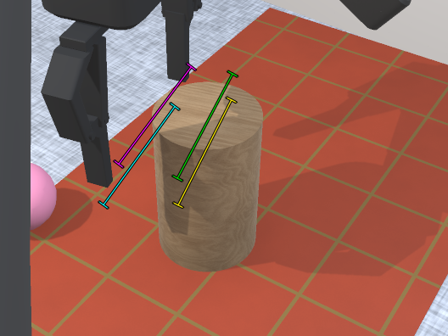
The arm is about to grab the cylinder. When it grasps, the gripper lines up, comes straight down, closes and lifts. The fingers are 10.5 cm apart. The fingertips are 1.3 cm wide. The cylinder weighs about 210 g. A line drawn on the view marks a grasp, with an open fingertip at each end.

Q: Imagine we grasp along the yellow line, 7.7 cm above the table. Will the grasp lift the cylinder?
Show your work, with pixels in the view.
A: Open fingertips: (178, 205) and (231, 99)
Way in: clear.
The fingers overlap it by 2.7 cm from their tips.
Width at the pads: 6.5 cm
Once gripped, the pads press on it head-on.
Weight: about 210 g
Center of mass: (207, 178), 0.0 cm horizontally from the middle of where it's gripped
The pads can hold that.
Answer: Yes.
